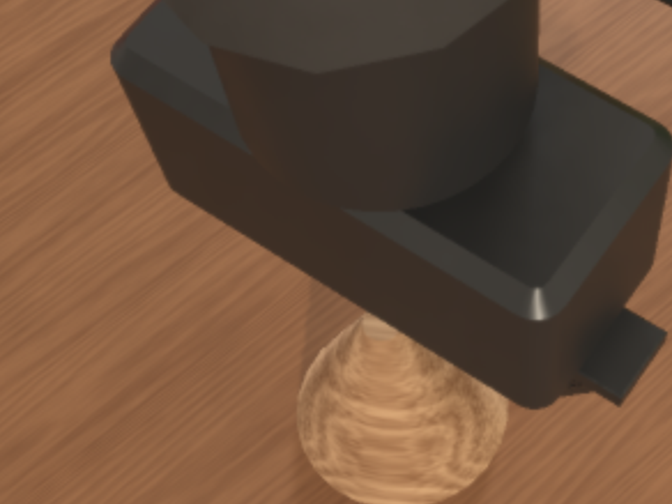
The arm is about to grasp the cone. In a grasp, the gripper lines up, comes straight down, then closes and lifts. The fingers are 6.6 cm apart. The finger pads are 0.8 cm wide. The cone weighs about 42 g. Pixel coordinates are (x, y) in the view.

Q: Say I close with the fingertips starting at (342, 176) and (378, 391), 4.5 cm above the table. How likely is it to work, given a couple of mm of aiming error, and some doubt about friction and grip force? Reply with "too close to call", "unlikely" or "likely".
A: too close to call
